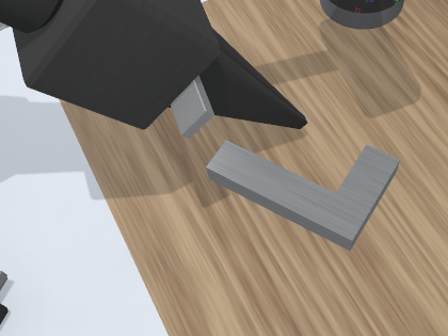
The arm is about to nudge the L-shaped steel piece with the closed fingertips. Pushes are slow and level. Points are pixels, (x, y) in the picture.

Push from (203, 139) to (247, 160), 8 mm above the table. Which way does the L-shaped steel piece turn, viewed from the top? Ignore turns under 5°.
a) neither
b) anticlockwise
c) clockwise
a
